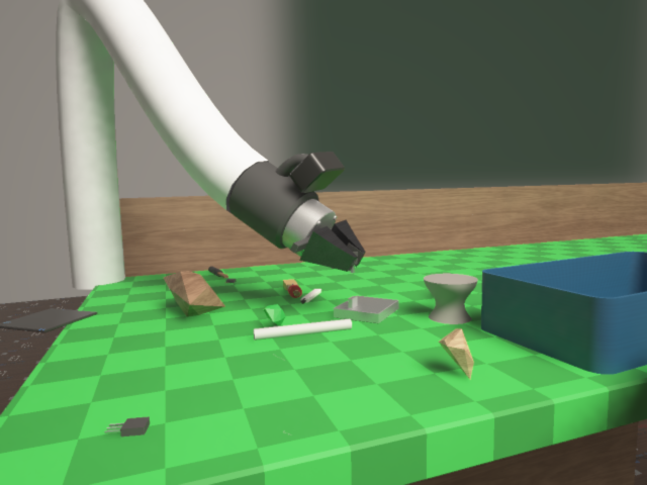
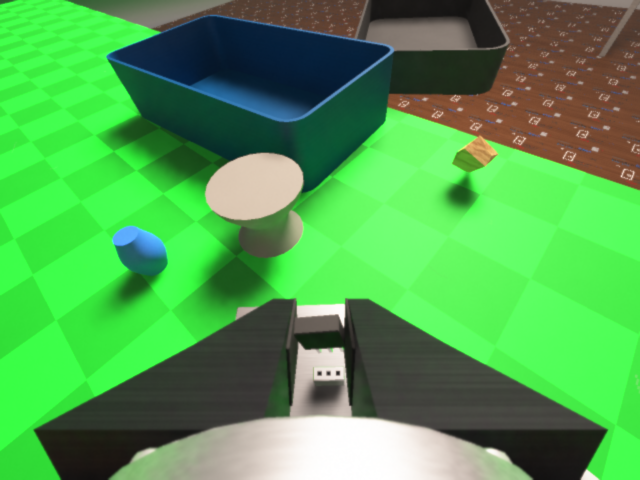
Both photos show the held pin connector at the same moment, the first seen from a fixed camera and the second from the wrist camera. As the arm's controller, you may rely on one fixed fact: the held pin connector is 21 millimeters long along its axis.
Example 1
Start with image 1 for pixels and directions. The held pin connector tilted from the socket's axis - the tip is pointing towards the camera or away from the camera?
towards

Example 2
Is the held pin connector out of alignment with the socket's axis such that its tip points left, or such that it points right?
left

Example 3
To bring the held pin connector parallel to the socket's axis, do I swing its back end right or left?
left
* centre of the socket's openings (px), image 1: (352, 297)
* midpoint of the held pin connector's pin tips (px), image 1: (352, 273)
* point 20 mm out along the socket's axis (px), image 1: (352, 277)
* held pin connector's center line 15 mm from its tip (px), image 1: (353, 258)
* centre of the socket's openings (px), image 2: (328, 373)
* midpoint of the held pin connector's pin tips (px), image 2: (331, 350)
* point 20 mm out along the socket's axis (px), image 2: (325, 359)
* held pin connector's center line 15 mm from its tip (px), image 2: (320, 333)
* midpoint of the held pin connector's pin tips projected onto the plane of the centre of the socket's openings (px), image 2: (334, 370)
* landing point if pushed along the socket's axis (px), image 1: (352, 297)

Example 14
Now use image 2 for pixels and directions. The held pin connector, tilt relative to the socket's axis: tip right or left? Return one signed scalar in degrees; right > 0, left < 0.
8

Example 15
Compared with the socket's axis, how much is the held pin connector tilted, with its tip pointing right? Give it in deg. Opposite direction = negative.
8
